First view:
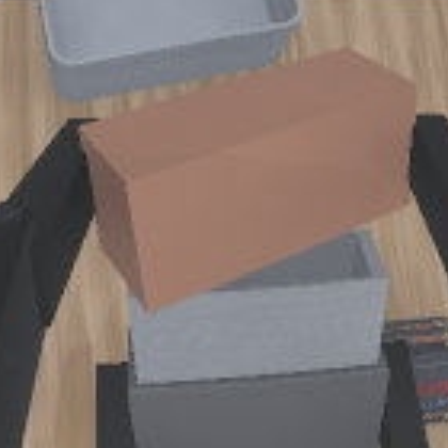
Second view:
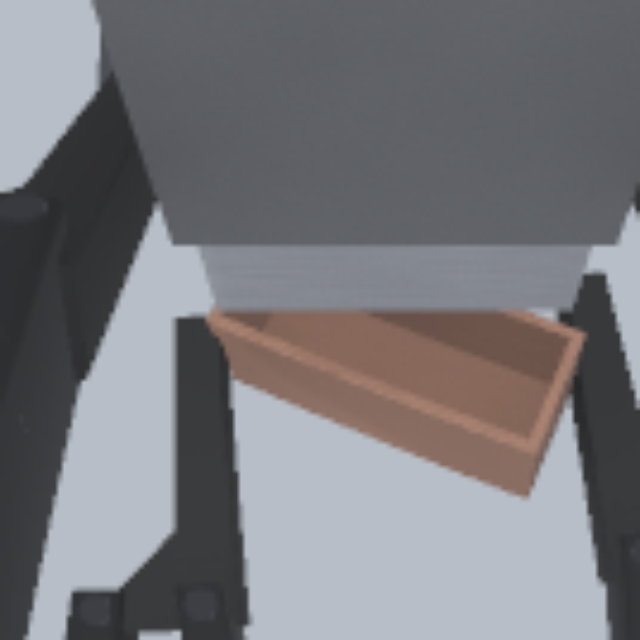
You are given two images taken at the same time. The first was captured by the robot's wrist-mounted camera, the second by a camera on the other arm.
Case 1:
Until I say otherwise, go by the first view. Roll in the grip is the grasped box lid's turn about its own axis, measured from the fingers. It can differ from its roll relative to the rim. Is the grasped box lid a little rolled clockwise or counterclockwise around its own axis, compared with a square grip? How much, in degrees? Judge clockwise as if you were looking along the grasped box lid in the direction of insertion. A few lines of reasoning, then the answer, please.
Across its leading end, its midline runs from (123, 281) to (377, 181)
Square in the fingers, that would run from (113, 233) to (407, 220)
So it's rolled about 31° counterclockwise
Final answer: counterclockwise, 31°
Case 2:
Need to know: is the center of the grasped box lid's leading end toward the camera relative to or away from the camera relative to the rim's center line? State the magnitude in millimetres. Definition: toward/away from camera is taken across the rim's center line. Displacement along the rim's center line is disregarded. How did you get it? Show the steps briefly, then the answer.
The first view: leading end at (259, 228), rim at (254, 262)
The second view: leading end at (393, 327), rim at (394, 258)
Let g be the gap along the axis, d the offset away from the first view's camera, and s the offset to the right in the first view
s ≈ 0.9 mm
In the first view it looks 5.8 mm out along the axis: 0.79 g + 0.62 d = 5.8
In the second view it looks 9.9 mm out along the axis: 0.45 g - 0.89 d + 0.11 s = 9.9
Solving: g = 11.4 mm, d = -5.2 mm
Final answer: toward, 5.2 mm
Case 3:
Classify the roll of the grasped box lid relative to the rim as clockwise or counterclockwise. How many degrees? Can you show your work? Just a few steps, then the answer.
Across its leading end, its midline runs from (123, 281) to (377, 181)
Matched to the rim, that would run from (111, 243) to (403, 211)
So it's rolled about 24° counterclockwise
Final answer: counterclockwise, 24°
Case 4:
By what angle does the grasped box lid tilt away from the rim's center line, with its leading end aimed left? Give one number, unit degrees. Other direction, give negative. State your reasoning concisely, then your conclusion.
Leading end at (259, 228)
20 mm back along its center line: (253, 125)
If it were straight, that would be at (260, 125)
The difference has a component of 6.7 px left
At about 6.33 px/mm, that's 6.7 / 6.33 = 1.1 mm
Its rear end leans asin(1.1 / 20) = 3° that way, so its leading end points right
Final answer: -3
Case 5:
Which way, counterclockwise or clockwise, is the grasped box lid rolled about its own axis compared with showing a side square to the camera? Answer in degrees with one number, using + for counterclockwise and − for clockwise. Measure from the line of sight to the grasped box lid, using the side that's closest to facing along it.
29
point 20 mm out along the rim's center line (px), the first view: (255, 170)
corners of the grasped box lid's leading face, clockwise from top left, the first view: (101, 250), (346, 159), (410, 205), (148, 315)
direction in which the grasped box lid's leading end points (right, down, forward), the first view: [0.04, 0.87, 0.49]
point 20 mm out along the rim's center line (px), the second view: (394, 318)
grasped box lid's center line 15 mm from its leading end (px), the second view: (398, 366)
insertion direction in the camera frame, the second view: [0.00, -0.57, -0.82]
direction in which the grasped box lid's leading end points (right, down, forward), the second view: [-0.05, -0.57, -0.82]
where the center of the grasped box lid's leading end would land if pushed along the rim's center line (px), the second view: (393, 293)
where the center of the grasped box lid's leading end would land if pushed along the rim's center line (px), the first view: (259, 280)
